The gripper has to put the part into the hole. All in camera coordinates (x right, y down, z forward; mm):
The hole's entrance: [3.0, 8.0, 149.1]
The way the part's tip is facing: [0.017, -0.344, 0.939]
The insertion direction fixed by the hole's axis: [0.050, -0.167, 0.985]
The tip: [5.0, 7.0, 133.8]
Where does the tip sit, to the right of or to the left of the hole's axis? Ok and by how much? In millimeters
2.8 mm right
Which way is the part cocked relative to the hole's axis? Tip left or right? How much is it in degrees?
2 degrees left
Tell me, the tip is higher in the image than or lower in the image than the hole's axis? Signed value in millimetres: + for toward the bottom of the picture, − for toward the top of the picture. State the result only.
-3.6
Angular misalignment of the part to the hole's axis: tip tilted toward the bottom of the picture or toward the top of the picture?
Up
